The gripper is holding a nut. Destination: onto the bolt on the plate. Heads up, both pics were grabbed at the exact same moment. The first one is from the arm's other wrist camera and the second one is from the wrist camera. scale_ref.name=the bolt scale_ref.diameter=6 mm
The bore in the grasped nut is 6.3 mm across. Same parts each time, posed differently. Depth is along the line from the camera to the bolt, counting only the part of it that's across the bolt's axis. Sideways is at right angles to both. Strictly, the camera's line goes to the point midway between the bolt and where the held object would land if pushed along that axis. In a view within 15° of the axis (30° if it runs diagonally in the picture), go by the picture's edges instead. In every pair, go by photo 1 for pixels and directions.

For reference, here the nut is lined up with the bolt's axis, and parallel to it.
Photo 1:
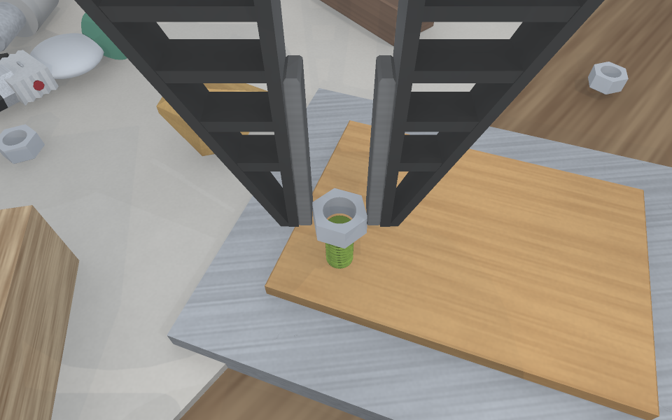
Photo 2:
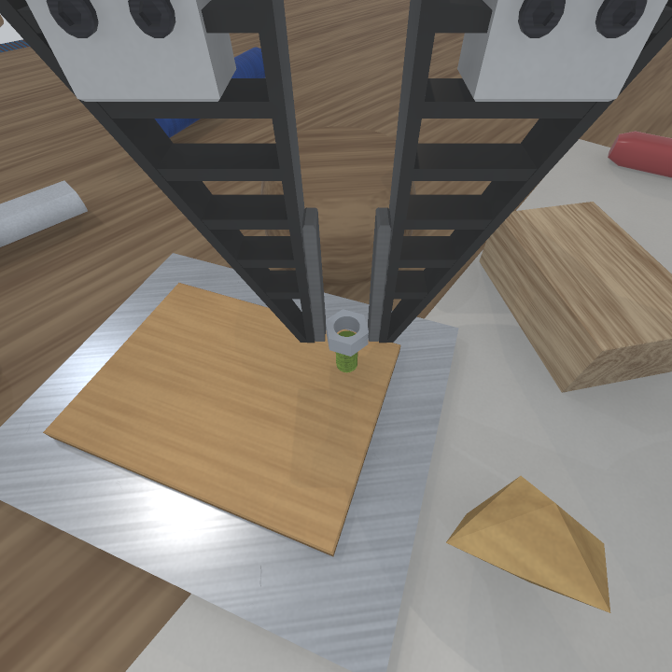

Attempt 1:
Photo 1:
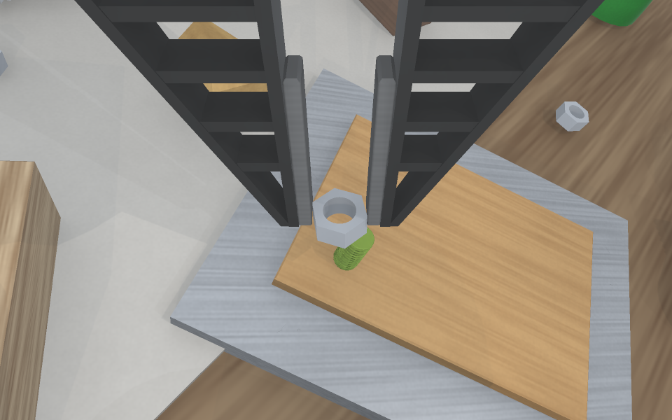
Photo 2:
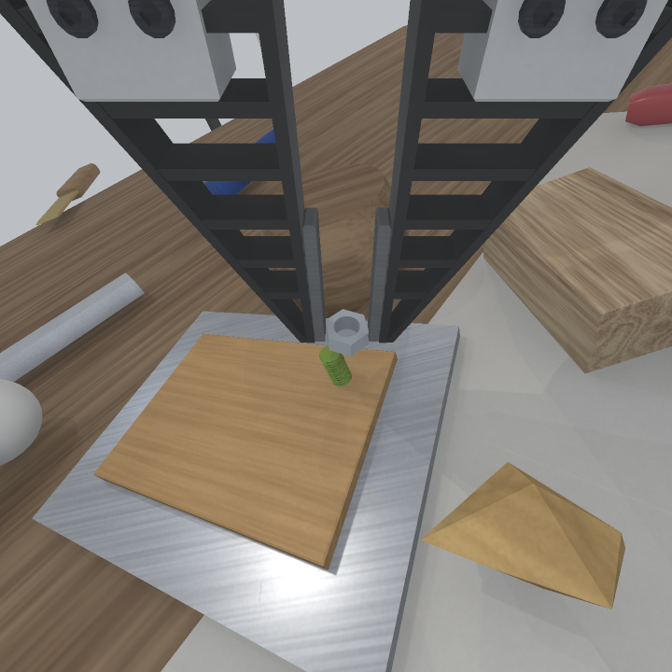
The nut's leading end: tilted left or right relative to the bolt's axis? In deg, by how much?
Right, 18°
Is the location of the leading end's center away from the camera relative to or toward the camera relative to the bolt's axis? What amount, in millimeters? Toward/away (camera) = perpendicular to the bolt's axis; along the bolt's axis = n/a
Toward, 3.0 mm
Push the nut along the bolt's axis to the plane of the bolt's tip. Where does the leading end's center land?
[334, 233]
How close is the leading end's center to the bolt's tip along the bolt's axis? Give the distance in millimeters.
3.4 mm

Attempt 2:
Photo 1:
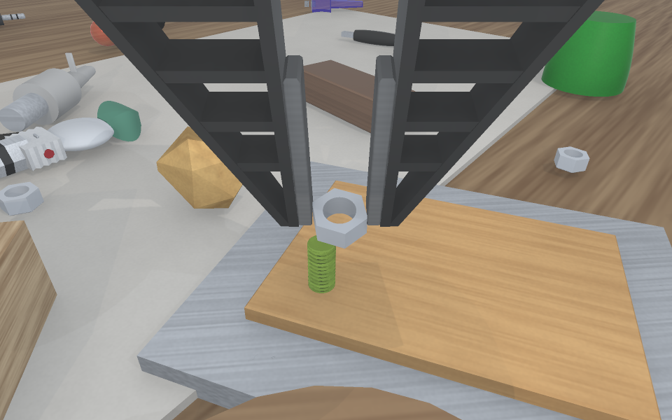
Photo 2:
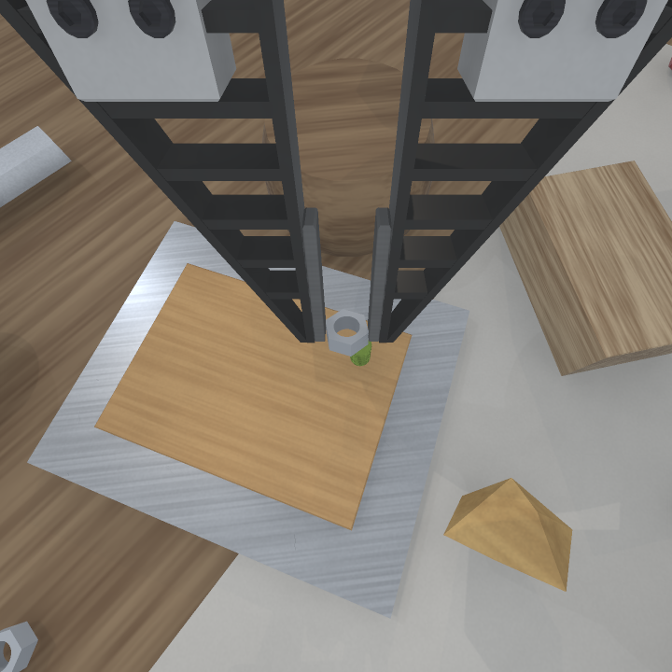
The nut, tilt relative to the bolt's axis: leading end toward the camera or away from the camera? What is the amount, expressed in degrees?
Away, 18°
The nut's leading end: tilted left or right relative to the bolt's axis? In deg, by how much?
Right, 1°
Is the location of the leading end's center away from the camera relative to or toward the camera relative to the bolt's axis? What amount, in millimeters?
Toward, 0.2 mm
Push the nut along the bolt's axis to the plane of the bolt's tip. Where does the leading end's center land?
[339, 243]
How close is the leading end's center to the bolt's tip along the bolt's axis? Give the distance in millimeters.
4.3 mm
